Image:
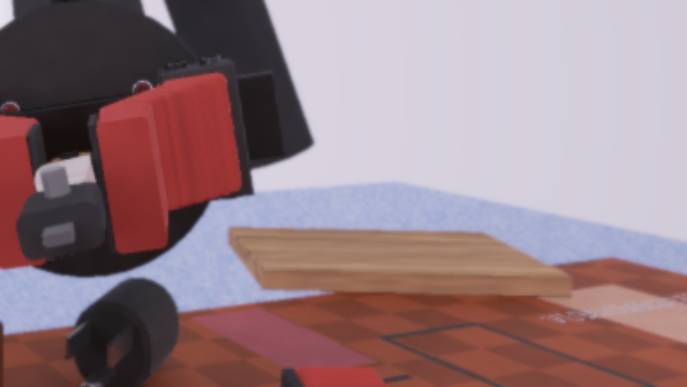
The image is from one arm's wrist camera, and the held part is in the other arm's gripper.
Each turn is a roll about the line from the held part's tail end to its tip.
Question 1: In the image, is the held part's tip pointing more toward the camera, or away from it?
Toward
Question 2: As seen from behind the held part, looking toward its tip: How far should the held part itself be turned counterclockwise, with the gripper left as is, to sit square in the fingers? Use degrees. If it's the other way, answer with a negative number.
4
